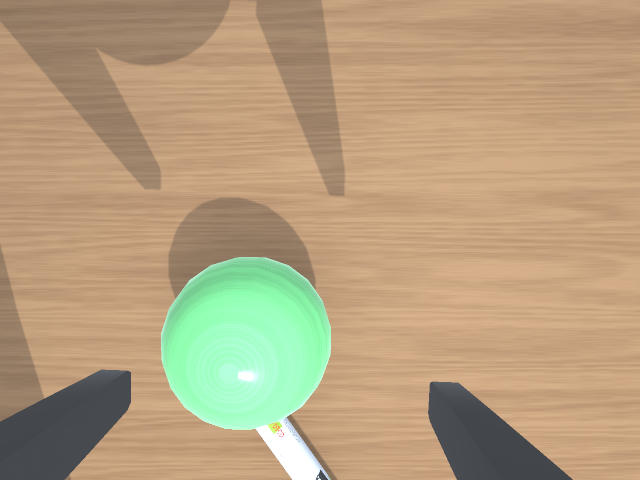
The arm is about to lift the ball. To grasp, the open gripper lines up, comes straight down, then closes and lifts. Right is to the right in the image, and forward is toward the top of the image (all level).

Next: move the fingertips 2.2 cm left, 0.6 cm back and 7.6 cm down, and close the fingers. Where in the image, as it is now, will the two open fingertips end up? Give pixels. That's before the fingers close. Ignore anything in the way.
(167, 324) and (336, 329)

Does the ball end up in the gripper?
Yes.

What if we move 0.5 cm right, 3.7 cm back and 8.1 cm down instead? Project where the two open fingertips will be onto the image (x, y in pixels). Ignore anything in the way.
(227, 382) and (391, 388)

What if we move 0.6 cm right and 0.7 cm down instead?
(165, 375) and (444, 385)
